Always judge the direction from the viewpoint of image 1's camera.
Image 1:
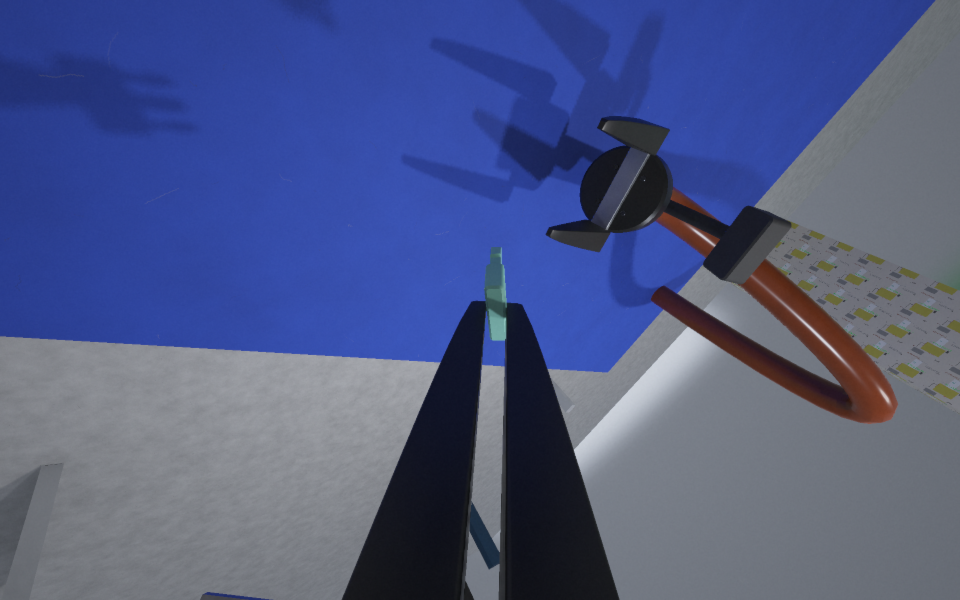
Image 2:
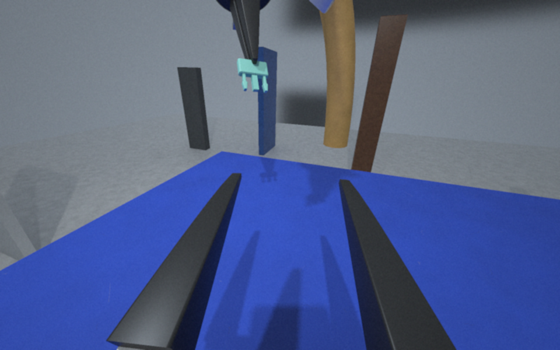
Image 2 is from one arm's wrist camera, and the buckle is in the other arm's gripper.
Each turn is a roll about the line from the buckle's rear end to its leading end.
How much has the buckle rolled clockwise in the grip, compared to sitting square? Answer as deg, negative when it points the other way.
-7

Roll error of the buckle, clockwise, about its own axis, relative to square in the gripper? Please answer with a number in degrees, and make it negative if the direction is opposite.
-7

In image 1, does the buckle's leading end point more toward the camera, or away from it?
Away
